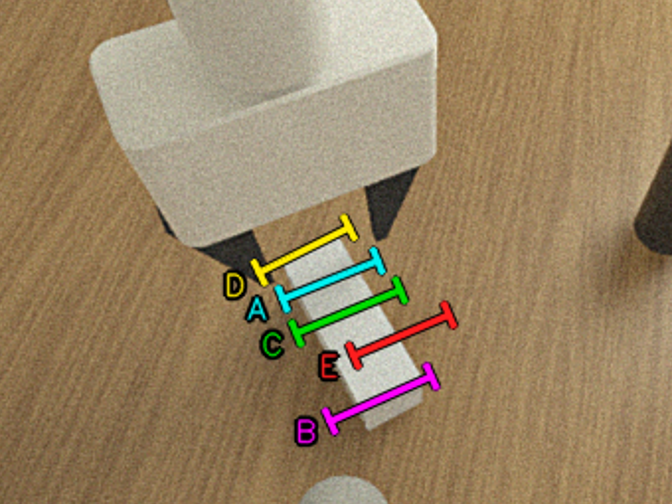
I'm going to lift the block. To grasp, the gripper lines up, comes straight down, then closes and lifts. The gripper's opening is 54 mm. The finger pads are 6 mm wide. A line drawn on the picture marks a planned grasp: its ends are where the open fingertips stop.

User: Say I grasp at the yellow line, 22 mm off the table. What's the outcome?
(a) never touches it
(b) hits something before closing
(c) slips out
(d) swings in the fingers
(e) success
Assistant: a
